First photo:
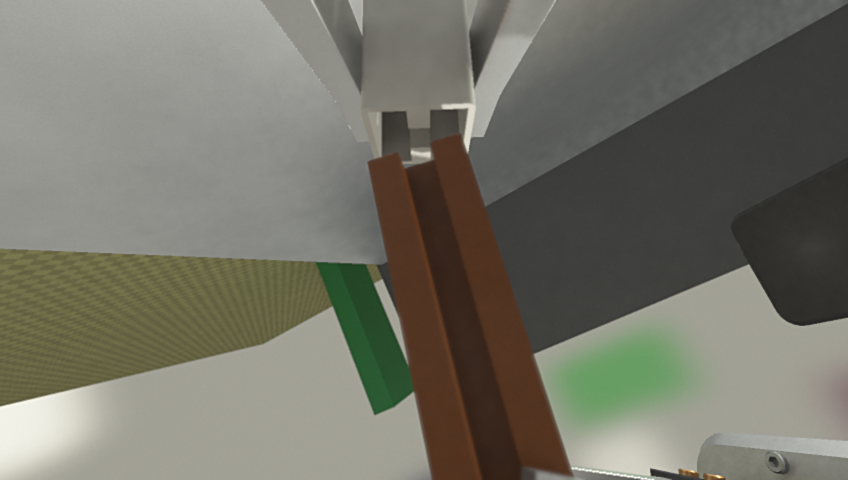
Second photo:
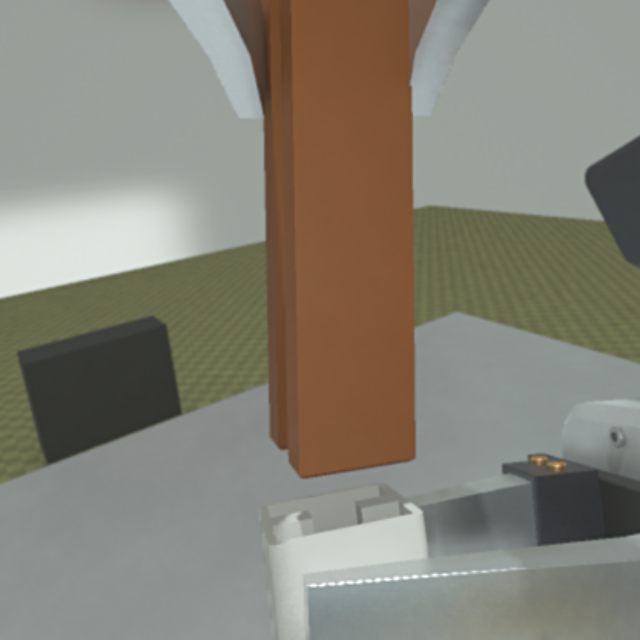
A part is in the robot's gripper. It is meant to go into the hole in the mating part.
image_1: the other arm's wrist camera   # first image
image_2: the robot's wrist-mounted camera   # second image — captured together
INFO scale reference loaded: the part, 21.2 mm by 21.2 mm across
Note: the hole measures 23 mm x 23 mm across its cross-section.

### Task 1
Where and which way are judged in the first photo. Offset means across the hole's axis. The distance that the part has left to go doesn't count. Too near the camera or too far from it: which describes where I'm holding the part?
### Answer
Too near the camera.
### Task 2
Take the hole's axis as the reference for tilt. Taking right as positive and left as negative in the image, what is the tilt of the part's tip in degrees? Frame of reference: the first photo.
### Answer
-11°
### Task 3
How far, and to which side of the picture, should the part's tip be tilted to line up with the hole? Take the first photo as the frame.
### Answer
11° to the right
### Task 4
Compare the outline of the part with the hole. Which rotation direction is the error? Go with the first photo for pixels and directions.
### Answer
Counterclockwise
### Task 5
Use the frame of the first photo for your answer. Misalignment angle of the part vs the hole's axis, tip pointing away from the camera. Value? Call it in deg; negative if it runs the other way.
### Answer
5
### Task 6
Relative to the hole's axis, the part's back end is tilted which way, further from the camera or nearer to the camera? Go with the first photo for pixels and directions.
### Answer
nearer
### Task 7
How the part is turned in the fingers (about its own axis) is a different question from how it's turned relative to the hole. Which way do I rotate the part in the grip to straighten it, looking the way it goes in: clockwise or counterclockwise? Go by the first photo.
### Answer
clockwise
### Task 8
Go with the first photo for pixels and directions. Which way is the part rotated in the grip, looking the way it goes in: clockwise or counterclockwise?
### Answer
counterclockwise
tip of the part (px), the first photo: [421, 169]
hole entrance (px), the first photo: [419, 138]
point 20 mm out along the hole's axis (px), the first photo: [422, 210]
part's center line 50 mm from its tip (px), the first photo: [478, 384]
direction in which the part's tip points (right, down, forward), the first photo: [-0.23, -0.90, 0.37]
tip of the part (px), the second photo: [338, 451]
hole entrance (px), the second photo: [334, 509]
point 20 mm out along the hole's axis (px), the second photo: [320, 399]
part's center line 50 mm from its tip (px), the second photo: [334, 181]
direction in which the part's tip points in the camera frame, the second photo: [0.01, 1.00, 0.04]
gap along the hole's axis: 10 mm
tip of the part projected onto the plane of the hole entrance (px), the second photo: [345, 507]
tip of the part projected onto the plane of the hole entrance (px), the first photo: [420, 133]
